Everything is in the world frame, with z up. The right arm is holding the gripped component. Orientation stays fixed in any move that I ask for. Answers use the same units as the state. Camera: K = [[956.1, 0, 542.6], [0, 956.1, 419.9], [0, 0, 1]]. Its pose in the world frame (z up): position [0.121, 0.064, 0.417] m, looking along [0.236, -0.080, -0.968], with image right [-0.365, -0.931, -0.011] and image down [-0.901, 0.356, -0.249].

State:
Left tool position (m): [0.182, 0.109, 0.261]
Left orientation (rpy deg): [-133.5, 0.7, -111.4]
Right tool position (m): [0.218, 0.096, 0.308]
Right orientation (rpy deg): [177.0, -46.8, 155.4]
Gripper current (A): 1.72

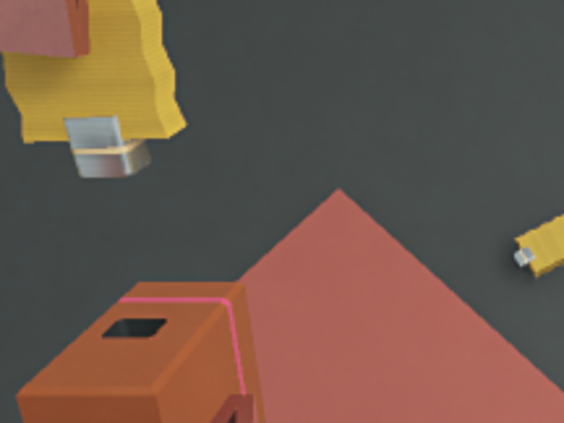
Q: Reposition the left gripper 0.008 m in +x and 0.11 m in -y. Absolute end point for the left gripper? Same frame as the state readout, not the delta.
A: [0.190, -0.001, 0.261]

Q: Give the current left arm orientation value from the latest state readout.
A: [-133.5, 0.7, -111.4]

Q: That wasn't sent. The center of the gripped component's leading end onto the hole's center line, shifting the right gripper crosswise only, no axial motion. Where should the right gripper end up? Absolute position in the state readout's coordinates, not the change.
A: [0.220, 0.098, 0.307]
